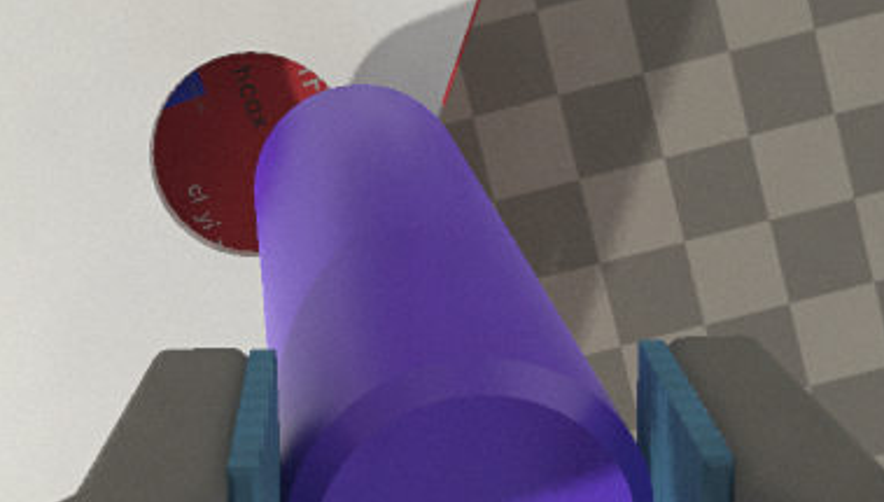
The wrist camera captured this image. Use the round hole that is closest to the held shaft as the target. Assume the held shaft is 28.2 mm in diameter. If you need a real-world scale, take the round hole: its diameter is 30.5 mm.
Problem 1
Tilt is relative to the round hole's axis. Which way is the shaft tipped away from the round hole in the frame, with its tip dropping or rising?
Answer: rising

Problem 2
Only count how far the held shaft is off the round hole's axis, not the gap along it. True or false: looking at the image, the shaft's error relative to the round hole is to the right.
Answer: True

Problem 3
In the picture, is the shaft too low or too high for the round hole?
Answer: It's too low in the picture.

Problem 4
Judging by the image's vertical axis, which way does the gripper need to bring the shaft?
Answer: Up

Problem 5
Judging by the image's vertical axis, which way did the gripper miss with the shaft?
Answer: Down

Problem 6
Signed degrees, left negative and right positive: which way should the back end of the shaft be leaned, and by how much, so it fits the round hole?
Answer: -5°

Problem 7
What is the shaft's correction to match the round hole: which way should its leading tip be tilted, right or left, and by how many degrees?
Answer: Right, 5 degrees

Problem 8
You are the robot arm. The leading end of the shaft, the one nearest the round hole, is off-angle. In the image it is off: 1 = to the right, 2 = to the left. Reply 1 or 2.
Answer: 2
